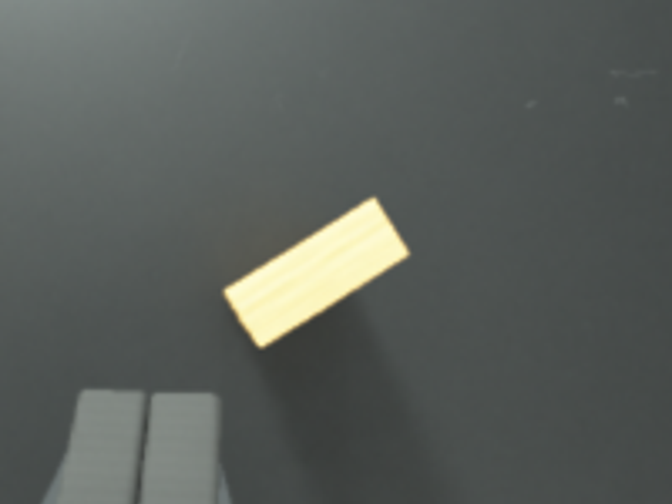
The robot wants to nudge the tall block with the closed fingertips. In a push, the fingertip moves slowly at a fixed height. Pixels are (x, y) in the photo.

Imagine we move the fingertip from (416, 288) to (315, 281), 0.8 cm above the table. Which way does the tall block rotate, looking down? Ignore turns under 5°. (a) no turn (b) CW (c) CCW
c
